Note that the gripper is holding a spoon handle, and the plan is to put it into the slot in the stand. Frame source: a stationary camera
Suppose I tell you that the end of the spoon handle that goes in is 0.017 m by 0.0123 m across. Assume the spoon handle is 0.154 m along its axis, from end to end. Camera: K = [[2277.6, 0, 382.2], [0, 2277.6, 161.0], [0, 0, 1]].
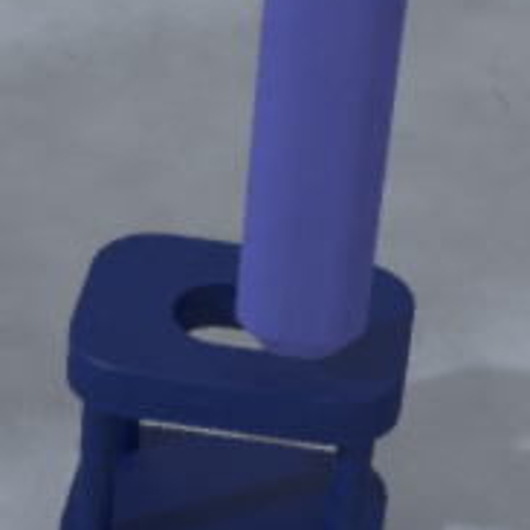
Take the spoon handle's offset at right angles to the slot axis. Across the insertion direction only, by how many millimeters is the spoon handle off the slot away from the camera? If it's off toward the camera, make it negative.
-13.4 mm
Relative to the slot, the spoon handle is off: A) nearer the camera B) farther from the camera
A
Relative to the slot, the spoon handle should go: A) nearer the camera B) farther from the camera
B
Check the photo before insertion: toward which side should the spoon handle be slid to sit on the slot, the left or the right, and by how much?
The left, 7.8 mm
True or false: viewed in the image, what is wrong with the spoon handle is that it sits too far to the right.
True
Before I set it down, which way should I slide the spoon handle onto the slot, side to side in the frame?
Left
